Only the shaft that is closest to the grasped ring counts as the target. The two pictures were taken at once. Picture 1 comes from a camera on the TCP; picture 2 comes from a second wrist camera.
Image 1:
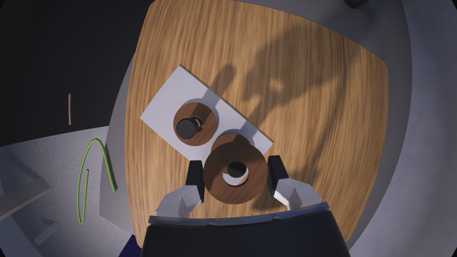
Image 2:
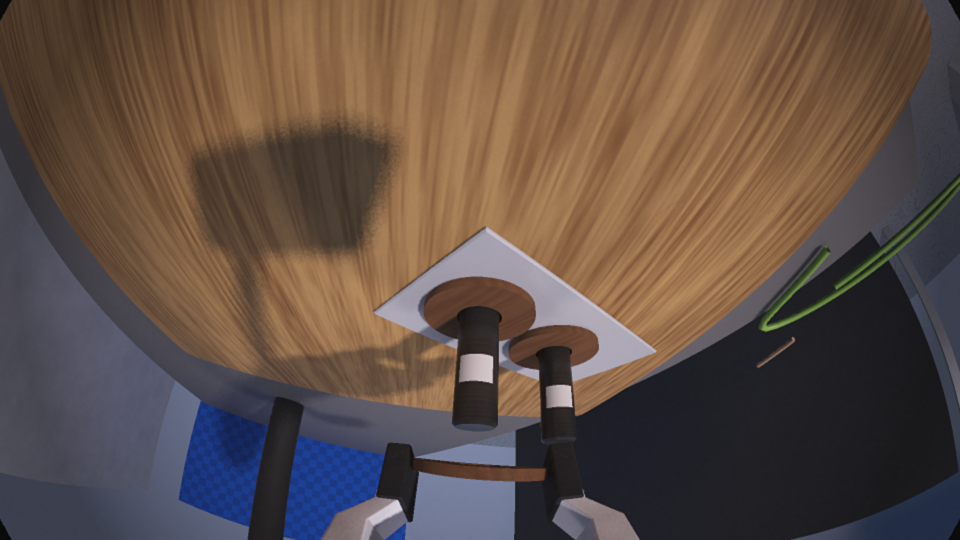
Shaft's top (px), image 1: [236, 169]
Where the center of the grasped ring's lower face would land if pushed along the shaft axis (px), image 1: [233, 167]

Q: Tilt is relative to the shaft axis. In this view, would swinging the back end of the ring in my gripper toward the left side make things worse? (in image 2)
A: Yes

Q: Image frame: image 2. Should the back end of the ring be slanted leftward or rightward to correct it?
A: It should be slanted rightward.
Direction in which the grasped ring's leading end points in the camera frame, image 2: [0.08, -0.84, 0.53]
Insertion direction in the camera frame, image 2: [0.04, -0.79, 0.62]
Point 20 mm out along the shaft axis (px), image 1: [240, 178]
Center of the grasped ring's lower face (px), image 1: [235, 173]
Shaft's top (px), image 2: [474, 427]
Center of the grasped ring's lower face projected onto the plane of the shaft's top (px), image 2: [481, 429]

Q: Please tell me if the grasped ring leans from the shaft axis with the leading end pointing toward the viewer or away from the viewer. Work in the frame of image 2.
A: Toward

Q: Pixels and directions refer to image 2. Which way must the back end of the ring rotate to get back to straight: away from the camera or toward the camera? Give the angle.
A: Toward the camera, 6°
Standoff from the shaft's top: 14.2 mm
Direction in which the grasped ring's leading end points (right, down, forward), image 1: [-0.10, 0.00, 0.99]
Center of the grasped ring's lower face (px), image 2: [480, 464]
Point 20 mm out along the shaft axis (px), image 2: [472, 479]

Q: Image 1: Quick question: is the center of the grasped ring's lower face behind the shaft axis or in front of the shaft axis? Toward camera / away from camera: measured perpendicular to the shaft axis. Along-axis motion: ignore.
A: In front

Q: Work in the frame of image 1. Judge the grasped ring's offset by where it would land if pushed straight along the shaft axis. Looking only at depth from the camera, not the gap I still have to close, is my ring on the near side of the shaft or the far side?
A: It's on the near side.
